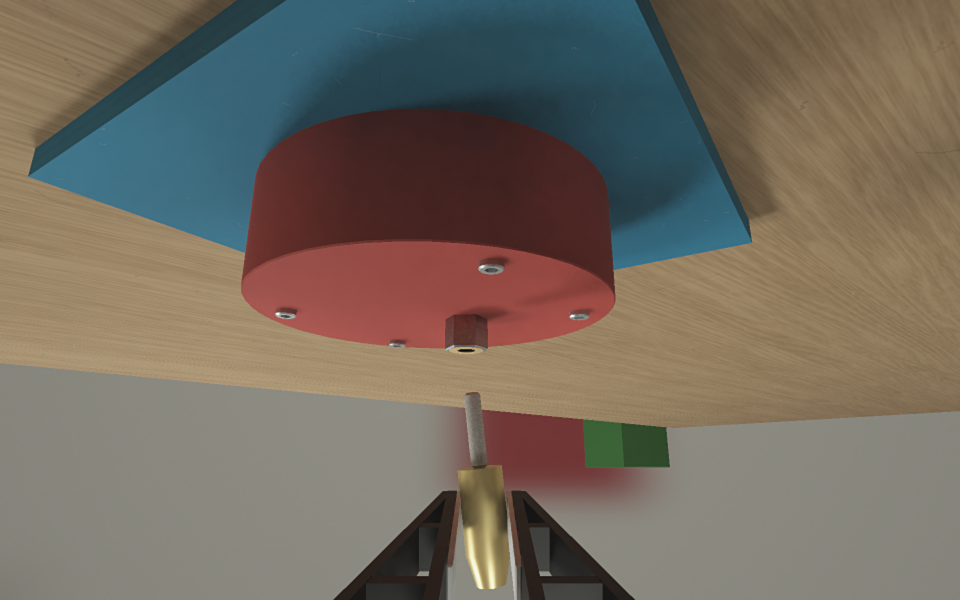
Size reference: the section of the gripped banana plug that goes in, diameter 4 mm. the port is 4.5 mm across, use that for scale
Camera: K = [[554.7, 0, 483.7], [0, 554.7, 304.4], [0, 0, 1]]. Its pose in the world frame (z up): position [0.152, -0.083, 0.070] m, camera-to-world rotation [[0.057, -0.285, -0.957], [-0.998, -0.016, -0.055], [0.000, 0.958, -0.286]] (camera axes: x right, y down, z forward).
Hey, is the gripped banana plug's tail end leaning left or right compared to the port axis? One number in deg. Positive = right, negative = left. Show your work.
Leading end at [471, 392]
30 mm back along its center line: [485, 520]
If it were straight, that would be at [470, 522]
The difference has a component of 14.2 px right
At about 4.27 px/mm, that's 14.2 / 4.27 = 3.3 mm
Its tail end leans asin(3.3 / 30) = 6° that way, so its leading end points left
Answer: 6

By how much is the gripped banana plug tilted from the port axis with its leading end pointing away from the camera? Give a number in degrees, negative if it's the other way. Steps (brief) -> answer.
If it were straight, the gripped banana plug would be seen about 82° from end-on
It's seen about 86° from end-on
Its tail end leans 86 - 82 = 4° farther from the camera, so its leading end points closer to the camera
Answer: -4

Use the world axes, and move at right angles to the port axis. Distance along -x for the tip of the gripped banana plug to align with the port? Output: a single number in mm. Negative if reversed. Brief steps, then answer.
Move right ≈ -1.5 mm, along [0.03, -1.00, 0.00]
Move farther from the camera ≈ -1.3 mm, along [-1.00, -0.03, 0.00]
x: -1.5 × 0.03 + -1.3 × -1.0 = 1.3 mm
Answer: -1.3

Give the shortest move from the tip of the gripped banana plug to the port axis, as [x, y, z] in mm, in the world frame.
[1.3, 1.5, 0.0]

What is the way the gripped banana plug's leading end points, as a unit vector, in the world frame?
[0.07, 0.11, -0.99]

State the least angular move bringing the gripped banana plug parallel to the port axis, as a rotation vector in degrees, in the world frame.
[-7, 4, 0]

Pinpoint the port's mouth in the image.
[466, 350]

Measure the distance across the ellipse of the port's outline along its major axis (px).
18 px

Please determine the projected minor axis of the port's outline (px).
4 px

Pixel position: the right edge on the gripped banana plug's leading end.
[477, 391]

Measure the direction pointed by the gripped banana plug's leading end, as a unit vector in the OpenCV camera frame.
[-0.11, -0.97, 0.21]

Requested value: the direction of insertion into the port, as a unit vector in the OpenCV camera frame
[0.00, -0.96, 0.29]

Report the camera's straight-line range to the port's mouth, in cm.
13.9 cm

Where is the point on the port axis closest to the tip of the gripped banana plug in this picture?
[465, 391]

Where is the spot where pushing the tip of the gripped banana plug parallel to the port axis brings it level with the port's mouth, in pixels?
[472, 351]
